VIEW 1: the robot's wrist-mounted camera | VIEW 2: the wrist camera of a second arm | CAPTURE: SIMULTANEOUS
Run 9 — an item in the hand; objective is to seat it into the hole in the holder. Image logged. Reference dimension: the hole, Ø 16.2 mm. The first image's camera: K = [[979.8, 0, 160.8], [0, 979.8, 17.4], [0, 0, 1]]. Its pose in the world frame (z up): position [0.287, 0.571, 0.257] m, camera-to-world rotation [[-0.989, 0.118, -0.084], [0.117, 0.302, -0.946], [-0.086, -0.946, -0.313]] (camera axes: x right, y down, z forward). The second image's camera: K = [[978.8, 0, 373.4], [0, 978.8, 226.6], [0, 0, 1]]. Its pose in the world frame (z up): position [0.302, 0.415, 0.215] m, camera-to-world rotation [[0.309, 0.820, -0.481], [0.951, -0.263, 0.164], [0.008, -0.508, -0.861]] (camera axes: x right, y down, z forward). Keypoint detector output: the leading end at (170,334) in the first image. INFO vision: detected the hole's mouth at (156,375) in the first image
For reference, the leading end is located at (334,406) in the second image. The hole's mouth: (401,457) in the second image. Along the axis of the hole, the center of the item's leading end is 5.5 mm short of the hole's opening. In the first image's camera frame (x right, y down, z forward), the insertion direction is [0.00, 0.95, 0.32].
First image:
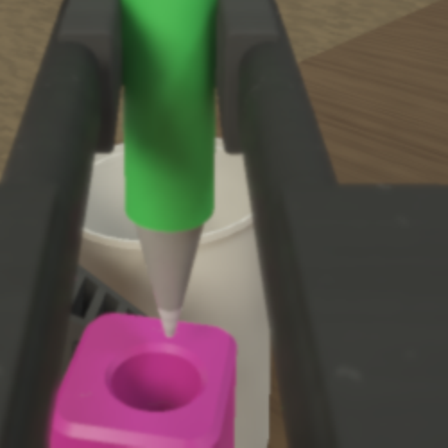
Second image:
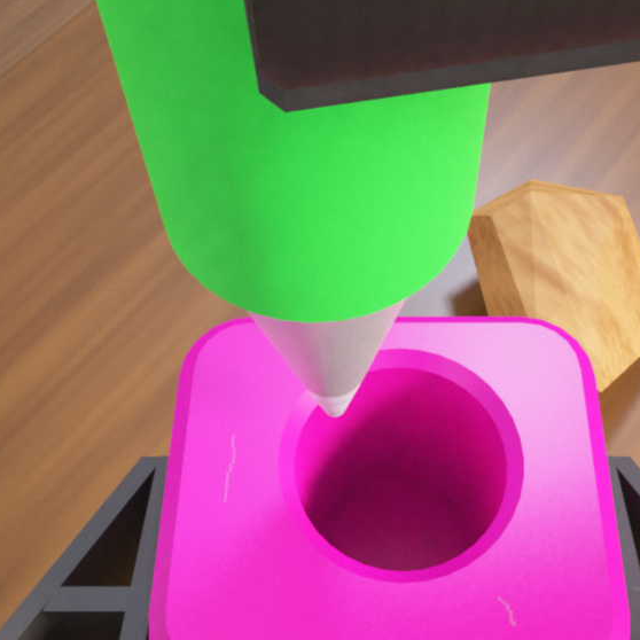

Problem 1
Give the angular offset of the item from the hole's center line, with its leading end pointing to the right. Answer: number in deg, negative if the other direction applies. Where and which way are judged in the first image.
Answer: 0
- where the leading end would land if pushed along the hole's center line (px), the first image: (169,359)
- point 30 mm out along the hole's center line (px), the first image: (155,227)
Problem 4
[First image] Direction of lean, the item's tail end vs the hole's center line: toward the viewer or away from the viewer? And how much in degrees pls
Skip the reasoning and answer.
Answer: 0°
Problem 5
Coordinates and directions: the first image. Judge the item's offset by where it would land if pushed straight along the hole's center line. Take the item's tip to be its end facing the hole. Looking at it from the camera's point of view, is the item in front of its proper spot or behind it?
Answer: behind
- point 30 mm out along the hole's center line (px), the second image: (414,224)
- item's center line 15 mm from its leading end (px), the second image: (326,298)
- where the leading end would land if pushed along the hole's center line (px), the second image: (337,437)
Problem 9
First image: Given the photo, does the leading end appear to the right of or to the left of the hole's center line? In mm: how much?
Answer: right, 2.5 mm
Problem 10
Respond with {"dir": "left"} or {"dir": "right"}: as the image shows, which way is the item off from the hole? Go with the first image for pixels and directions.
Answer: {"dir": "right"}
